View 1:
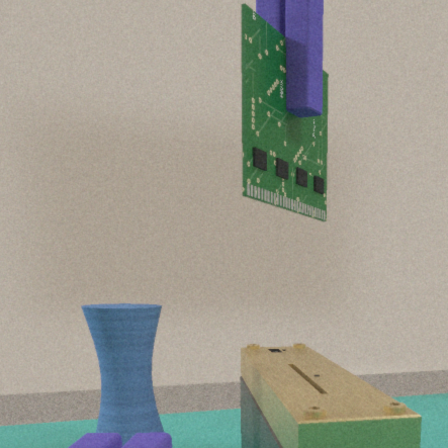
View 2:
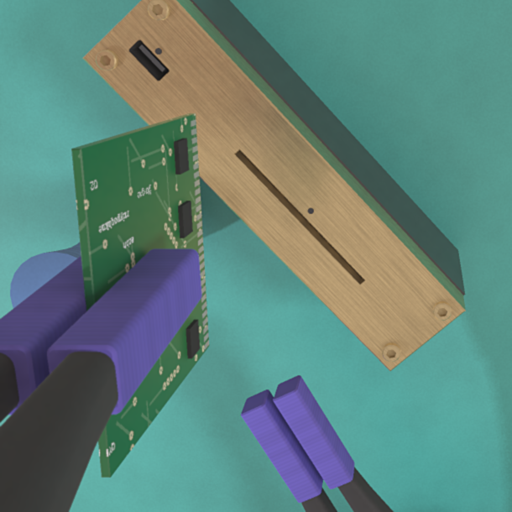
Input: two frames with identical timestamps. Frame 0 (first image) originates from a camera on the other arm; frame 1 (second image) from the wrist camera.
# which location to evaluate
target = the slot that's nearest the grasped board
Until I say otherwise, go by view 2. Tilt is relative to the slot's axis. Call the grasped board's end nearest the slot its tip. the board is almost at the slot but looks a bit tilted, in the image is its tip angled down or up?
its tip is angled down.
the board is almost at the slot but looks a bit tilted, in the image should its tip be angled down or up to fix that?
its tip should be angled up.
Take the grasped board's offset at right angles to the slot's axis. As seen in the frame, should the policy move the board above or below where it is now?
Below
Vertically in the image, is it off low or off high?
High
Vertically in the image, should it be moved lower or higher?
Lower
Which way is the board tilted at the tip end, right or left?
Right
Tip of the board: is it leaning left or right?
Right.
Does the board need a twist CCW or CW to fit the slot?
It needs a 41° twist CCW.
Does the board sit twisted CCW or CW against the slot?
It sits twisted 41° CW.
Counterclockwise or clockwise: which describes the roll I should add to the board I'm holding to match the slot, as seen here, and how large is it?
Counterclockwise, 41°.
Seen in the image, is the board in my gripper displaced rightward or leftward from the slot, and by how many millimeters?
Leftward, 14.9 mm
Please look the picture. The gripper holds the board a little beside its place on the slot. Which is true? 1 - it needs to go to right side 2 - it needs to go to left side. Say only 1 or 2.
1
